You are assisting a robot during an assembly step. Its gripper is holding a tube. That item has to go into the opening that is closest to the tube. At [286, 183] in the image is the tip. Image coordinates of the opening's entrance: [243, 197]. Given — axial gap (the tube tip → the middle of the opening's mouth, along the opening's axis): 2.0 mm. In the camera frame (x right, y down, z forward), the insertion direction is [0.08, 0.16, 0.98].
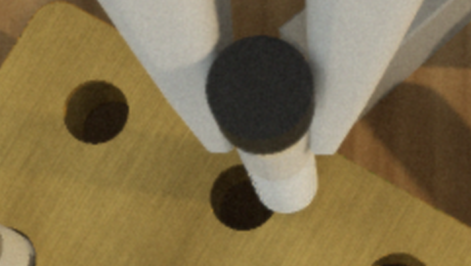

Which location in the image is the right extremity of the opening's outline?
[277, 196]
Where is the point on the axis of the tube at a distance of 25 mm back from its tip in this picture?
[277, 152]
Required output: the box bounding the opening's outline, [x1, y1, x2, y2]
[210, 164, 277, 230]
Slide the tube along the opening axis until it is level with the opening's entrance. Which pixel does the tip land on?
[287, 185]
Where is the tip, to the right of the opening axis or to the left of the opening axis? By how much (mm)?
right, 8.0 mm
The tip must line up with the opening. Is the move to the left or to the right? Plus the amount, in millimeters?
left, 8.0 mm
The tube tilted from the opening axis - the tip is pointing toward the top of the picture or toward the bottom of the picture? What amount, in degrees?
0°
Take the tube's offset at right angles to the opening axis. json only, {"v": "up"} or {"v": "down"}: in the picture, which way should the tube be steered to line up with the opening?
{"v": "down"}
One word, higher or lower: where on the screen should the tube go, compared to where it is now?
lower
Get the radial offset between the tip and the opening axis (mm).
8.3 mm
